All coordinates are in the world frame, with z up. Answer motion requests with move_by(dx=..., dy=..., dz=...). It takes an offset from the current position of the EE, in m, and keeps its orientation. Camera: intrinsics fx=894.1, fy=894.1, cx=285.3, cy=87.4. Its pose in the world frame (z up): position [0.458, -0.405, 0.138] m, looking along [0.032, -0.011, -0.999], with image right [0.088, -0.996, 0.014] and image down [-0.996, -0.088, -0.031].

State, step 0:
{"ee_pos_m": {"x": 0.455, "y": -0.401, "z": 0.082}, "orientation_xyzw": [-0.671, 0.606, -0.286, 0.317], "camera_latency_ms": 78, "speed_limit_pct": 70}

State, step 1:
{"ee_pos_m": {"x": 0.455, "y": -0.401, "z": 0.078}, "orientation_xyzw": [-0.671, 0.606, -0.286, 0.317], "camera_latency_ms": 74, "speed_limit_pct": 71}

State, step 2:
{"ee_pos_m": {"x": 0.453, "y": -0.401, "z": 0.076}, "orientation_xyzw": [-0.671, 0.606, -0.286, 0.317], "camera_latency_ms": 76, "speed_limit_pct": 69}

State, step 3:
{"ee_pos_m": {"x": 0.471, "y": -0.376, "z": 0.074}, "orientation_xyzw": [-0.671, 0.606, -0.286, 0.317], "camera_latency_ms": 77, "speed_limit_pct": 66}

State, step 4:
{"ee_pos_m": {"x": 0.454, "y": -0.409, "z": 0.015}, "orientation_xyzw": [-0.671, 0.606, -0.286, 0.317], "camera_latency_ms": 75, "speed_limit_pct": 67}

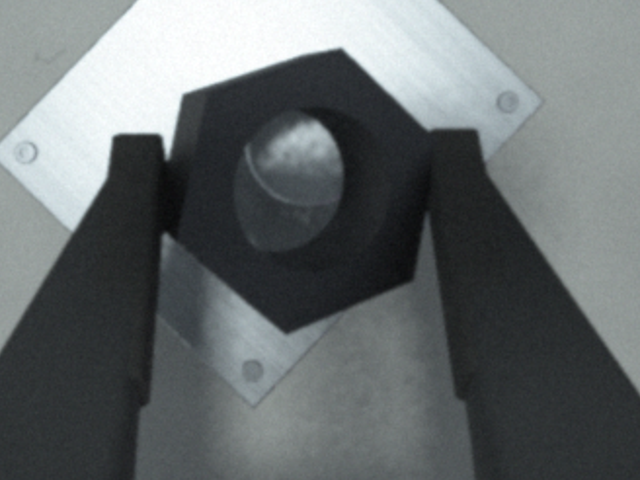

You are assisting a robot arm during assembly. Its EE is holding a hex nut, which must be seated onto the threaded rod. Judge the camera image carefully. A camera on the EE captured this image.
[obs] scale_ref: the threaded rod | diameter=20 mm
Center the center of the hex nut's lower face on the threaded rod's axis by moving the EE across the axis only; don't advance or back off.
move_by(dx=0.006, dy=-0.004, dz=0.000)
